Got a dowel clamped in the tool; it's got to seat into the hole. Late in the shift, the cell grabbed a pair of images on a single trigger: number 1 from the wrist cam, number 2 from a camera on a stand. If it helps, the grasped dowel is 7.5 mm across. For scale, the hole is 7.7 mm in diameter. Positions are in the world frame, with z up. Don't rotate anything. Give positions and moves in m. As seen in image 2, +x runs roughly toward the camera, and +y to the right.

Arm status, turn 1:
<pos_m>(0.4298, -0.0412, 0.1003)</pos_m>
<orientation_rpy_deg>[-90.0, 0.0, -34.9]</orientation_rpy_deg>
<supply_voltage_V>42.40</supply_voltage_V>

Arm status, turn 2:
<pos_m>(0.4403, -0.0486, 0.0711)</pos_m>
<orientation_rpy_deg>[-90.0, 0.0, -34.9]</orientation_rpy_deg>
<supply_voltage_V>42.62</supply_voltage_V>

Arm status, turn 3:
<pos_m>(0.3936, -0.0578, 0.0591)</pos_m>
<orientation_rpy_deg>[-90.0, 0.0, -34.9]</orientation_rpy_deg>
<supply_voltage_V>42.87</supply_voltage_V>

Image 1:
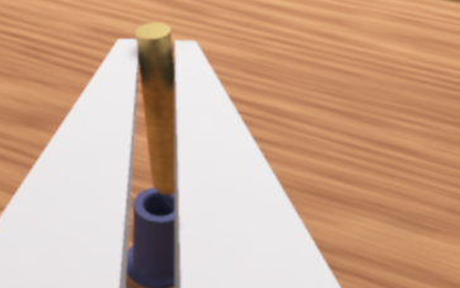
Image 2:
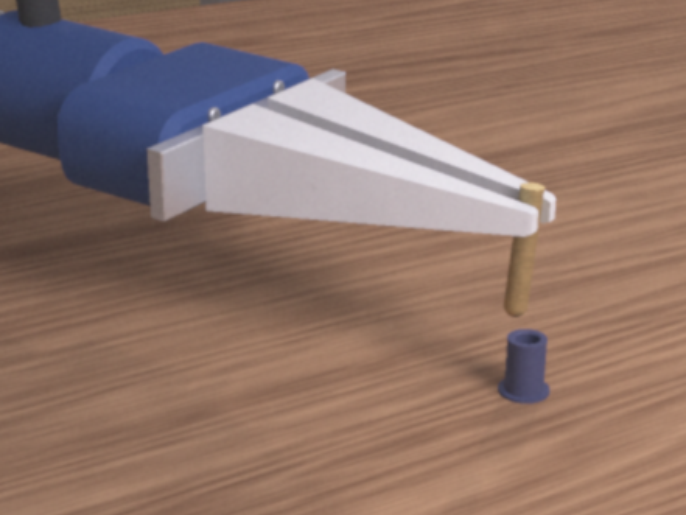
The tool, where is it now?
(0.3936, -0.0578, 0.0591)

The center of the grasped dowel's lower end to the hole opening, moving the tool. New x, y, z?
(0.3943, -0.0533, 0.0520)

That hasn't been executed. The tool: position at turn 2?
(0.4403, -0.0486, 0.0711)

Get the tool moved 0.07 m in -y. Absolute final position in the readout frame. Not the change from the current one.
(0.3936, -0.1278, 0.0591)
